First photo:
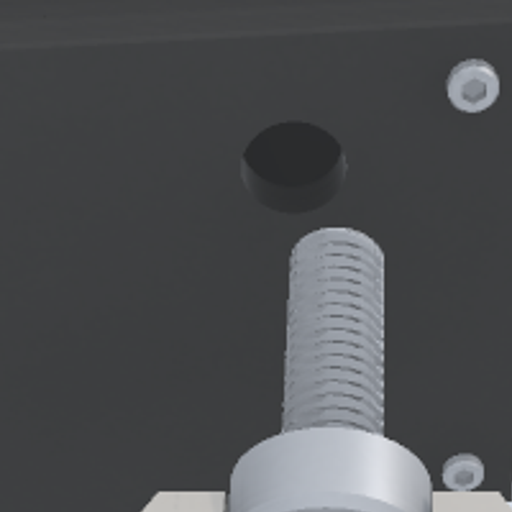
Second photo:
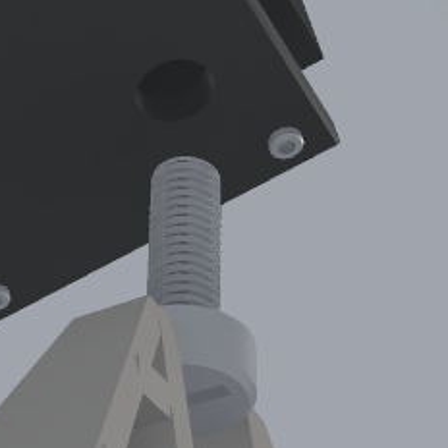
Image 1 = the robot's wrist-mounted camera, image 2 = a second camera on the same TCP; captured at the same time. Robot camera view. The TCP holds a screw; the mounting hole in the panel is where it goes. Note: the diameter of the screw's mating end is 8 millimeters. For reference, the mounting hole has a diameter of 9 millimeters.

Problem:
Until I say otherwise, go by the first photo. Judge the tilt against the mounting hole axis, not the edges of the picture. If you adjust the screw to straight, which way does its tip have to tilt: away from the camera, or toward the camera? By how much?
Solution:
Away from the camera, 11 degrees
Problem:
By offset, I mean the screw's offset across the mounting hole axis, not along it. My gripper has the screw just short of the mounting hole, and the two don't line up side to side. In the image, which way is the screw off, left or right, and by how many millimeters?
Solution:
Right, 2.9 mm
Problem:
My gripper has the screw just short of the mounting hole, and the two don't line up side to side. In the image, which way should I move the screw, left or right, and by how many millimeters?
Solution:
Left, 2.9 mm
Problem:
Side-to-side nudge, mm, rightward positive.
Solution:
-2.9 mm
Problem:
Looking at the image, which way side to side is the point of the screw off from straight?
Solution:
Right
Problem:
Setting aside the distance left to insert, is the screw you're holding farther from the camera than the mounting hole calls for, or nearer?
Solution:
Farther
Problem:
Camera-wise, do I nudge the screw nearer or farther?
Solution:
nearer
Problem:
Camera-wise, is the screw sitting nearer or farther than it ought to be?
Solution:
farther
